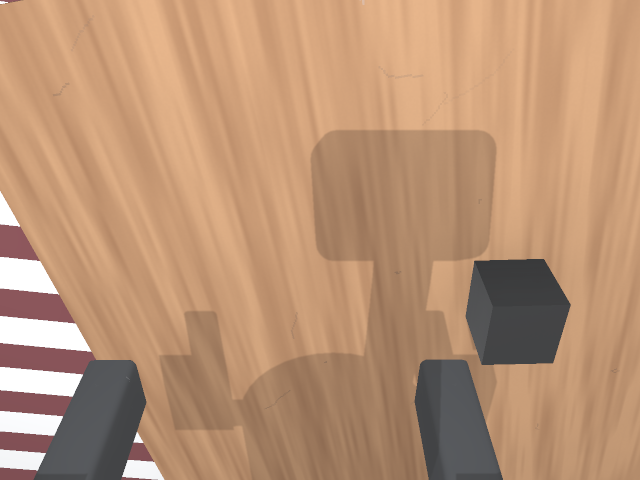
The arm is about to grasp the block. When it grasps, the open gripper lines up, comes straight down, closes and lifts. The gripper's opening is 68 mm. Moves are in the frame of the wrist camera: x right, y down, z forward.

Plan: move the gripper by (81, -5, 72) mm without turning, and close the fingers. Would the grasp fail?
No.
